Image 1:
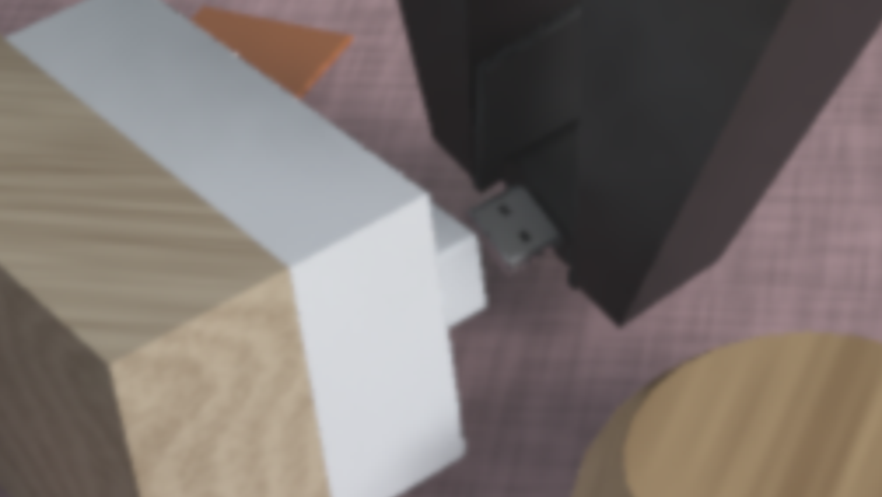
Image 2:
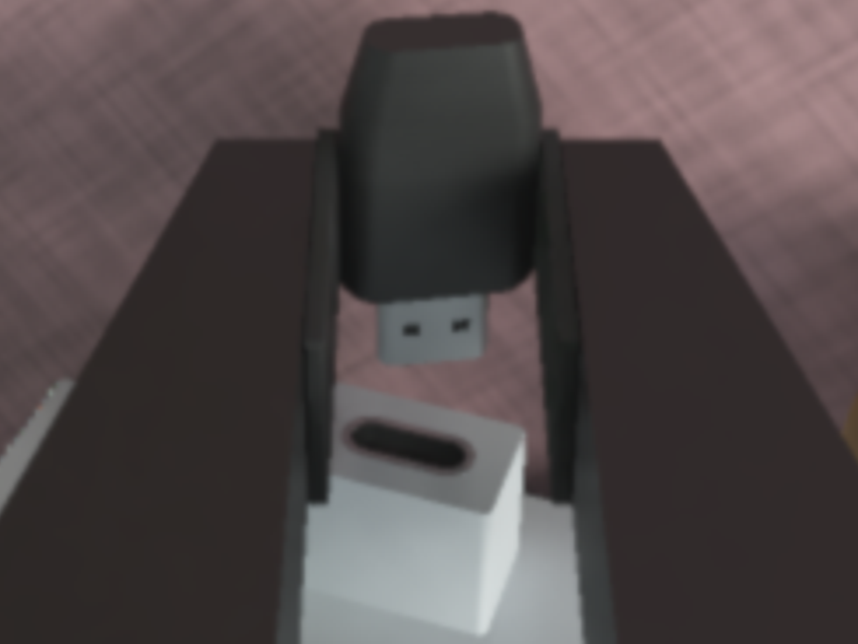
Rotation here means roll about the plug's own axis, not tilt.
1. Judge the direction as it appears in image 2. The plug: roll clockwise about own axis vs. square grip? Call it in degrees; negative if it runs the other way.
-10
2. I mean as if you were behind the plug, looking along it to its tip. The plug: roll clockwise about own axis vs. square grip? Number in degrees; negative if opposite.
-10
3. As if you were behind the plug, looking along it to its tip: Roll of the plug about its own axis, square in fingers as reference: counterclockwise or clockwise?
Counterclockwise
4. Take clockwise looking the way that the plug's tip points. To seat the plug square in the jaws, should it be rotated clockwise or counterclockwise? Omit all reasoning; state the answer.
Clockwise
